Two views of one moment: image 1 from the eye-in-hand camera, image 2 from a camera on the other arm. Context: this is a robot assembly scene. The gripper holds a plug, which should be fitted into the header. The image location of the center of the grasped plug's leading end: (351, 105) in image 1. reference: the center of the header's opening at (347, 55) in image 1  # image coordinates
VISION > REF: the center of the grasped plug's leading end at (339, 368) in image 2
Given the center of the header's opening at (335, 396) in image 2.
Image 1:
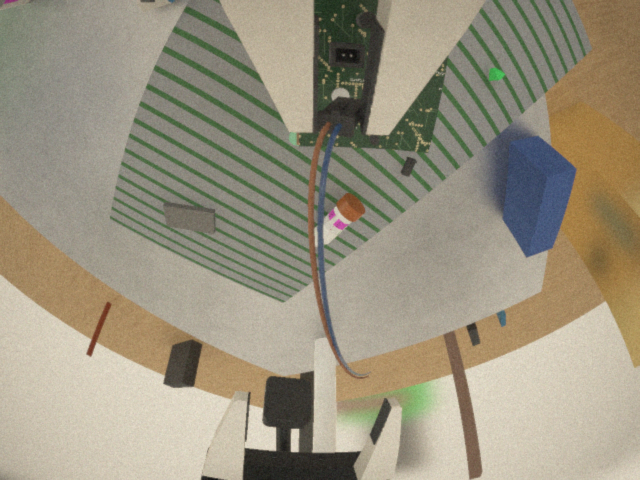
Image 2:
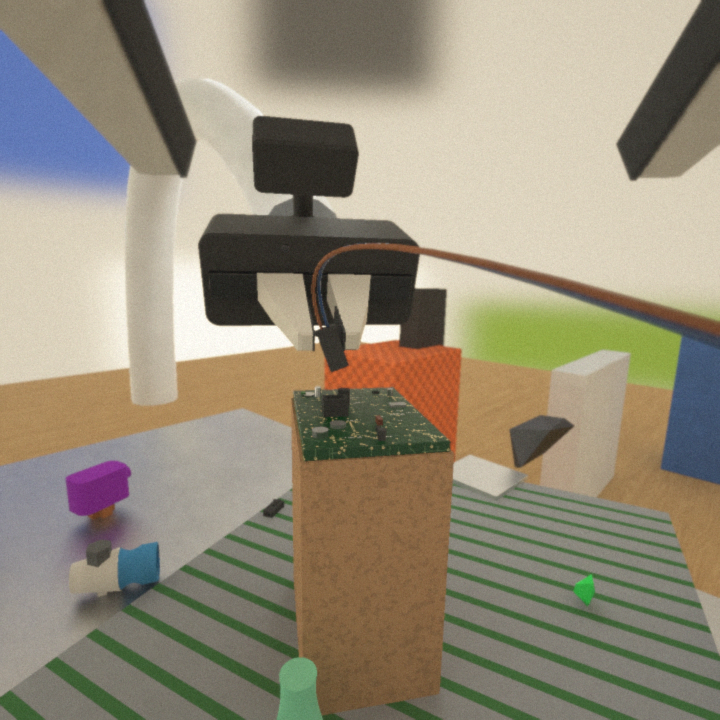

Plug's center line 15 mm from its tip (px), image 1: (339, 118)
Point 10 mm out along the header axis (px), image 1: (351, 58)
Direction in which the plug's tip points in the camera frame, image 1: [0.35, -0.68, 0.65]
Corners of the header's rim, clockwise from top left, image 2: (325, 395), (343, 395), (344, 398), (326, 398)
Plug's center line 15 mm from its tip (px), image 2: (328, 338)
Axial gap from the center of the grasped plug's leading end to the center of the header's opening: 18.3 mm
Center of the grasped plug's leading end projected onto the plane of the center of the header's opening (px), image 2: (339, 405)
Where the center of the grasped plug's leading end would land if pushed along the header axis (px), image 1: (345, 92)
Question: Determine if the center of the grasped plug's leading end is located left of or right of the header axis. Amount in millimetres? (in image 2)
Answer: 2.0 mm right
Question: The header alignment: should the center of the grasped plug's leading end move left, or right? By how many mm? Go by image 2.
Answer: 2.0 mm left
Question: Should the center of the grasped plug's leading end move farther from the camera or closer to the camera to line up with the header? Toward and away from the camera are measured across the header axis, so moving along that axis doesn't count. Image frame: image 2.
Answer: Farther
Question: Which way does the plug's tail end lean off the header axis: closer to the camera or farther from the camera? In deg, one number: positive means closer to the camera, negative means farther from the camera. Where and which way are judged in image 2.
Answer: 4
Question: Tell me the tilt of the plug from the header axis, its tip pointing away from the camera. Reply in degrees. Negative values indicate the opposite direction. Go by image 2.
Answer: 4
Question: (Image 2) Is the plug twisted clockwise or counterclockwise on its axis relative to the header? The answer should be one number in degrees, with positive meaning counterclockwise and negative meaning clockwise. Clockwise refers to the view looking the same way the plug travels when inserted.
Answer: 0
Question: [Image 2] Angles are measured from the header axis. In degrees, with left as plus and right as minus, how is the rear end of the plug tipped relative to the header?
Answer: +20°
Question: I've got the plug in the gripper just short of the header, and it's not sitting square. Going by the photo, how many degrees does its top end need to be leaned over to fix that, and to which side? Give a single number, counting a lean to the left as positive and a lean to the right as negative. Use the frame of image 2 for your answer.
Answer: -20°
